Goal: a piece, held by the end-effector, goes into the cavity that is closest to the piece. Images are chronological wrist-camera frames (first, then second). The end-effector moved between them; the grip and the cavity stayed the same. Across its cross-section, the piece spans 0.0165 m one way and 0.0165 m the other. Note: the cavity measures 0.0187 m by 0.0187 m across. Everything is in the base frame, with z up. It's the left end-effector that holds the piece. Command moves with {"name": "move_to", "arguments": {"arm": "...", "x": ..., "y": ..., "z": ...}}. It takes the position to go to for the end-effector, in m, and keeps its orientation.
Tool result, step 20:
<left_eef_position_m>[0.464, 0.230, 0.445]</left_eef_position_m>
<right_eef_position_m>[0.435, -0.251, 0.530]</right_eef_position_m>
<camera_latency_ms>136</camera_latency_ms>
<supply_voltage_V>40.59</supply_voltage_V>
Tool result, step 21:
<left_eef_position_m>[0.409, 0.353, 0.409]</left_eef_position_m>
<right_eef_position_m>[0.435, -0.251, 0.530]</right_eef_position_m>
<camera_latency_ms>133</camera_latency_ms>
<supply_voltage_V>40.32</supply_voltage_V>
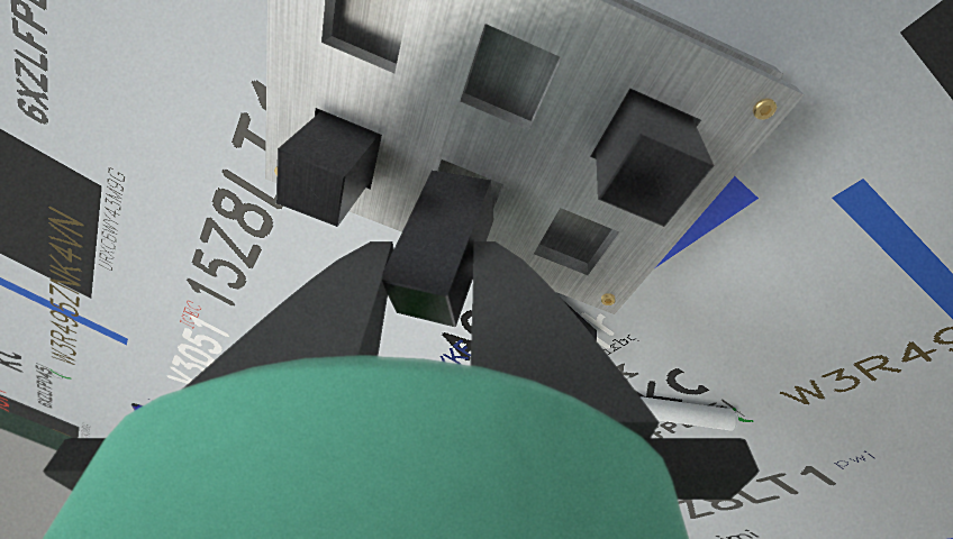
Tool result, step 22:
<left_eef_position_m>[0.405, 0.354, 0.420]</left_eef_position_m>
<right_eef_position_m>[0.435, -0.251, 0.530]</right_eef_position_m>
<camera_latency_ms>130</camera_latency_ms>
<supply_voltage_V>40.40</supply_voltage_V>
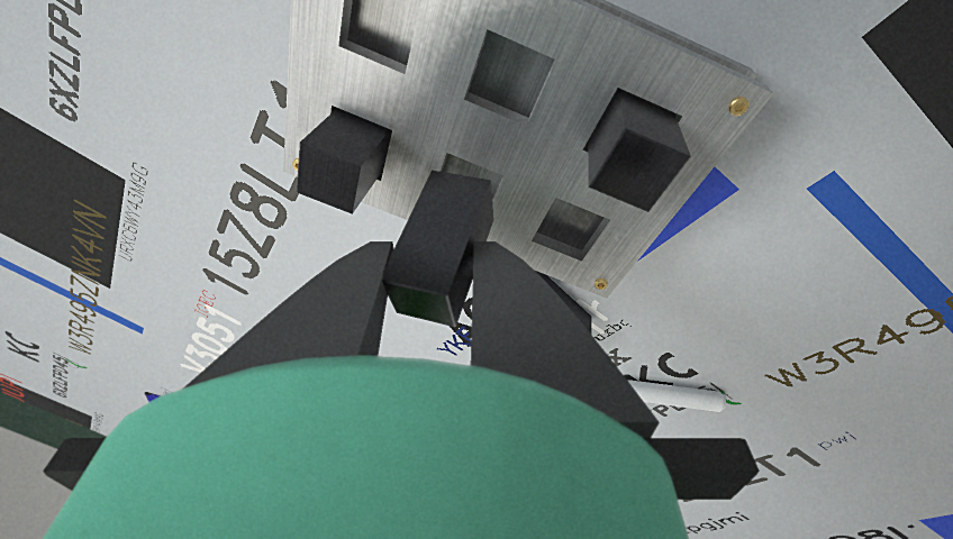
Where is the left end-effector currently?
[0.405, 0.354, 0.420]

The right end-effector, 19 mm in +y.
{"name": "move_to", "arguments": {"arm": "right", "x": 0.435, "y": -0.232, "z": 0.530}}
